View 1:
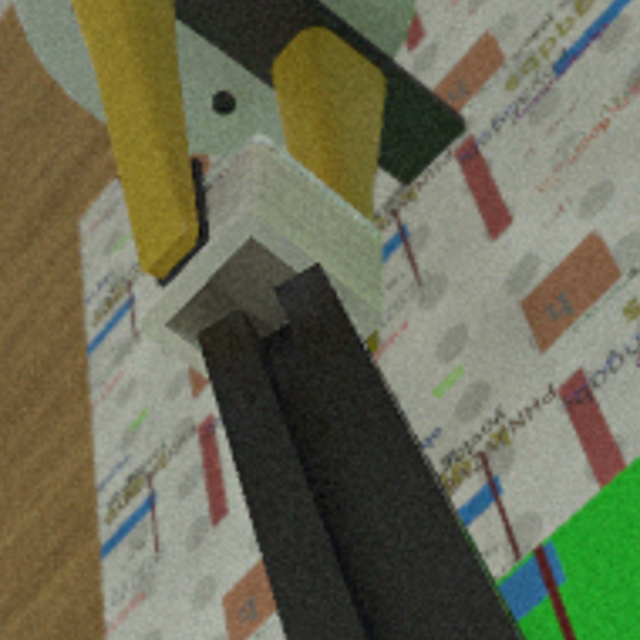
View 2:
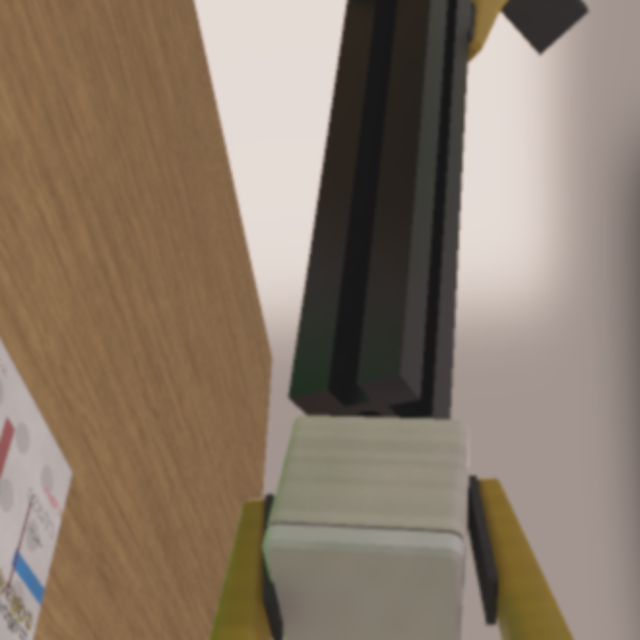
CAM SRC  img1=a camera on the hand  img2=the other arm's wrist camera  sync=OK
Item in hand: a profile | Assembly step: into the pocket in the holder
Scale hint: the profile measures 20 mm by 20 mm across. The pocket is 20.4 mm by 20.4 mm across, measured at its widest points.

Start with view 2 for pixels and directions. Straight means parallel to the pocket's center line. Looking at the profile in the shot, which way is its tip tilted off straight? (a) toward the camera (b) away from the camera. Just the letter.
b

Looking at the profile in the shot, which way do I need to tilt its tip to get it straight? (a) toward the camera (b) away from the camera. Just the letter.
a

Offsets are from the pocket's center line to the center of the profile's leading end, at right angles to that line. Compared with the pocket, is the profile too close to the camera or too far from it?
Too close

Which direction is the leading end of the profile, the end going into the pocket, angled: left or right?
right

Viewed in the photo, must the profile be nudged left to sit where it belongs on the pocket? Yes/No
No

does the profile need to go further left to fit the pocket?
no

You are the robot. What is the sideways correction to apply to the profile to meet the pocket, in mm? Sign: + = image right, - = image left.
+3.7 mm
